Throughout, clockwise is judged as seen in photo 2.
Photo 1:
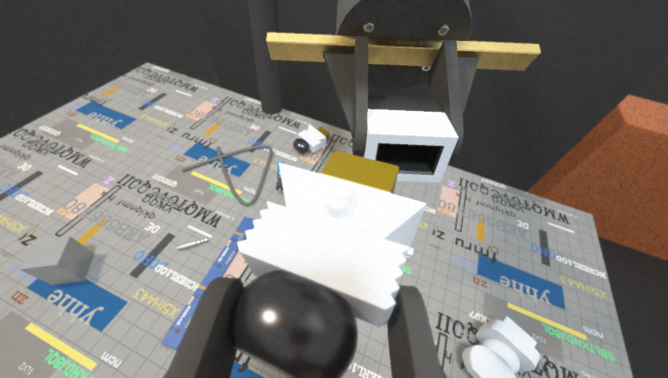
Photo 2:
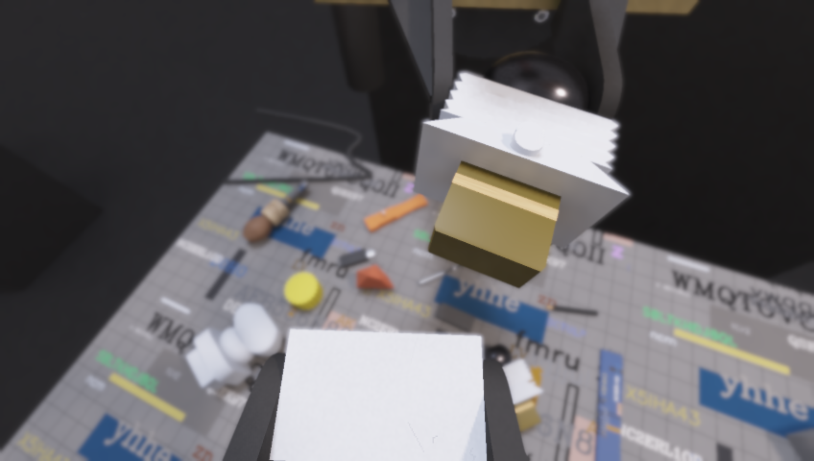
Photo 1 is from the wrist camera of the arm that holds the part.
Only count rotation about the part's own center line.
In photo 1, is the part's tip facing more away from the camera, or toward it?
away
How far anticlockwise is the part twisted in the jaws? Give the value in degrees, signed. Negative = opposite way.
-3
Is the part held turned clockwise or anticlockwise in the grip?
clockwise
